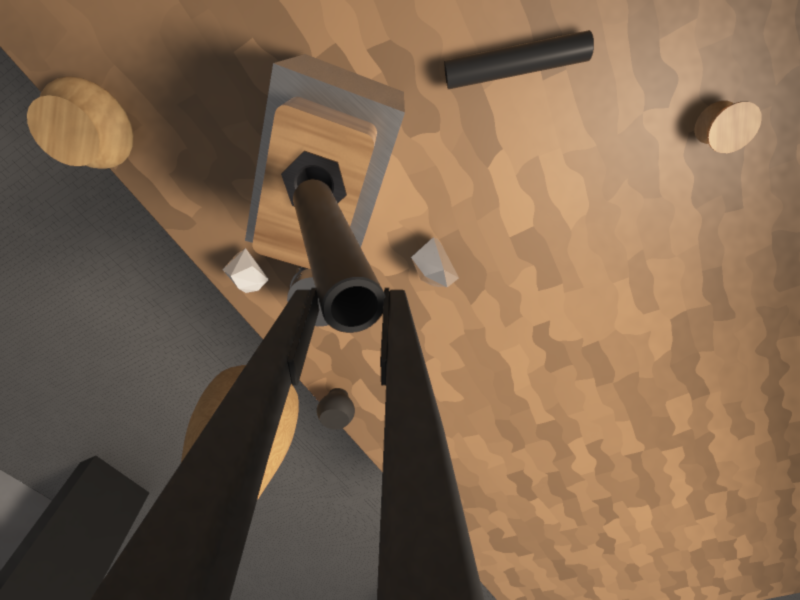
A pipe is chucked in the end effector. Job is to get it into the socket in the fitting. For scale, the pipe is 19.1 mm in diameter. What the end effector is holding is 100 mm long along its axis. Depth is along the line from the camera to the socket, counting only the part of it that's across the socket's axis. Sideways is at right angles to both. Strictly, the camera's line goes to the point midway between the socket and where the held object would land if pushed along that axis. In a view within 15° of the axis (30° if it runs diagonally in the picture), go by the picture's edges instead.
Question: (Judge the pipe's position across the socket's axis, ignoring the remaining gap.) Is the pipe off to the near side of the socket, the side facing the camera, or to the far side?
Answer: near
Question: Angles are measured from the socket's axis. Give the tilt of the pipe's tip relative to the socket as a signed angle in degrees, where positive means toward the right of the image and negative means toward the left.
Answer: -14°
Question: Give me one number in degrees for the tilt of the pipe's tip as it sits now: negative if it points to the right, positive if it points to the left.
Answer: +14°
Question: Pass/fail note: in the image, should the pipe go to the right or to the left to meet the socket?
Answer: To the left
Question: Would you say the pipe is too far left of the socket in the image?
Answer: No
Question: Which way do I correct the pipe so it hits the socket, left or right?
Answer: left
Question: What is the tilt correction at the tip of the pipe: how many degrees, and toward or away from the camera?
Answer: 10° toward the camera
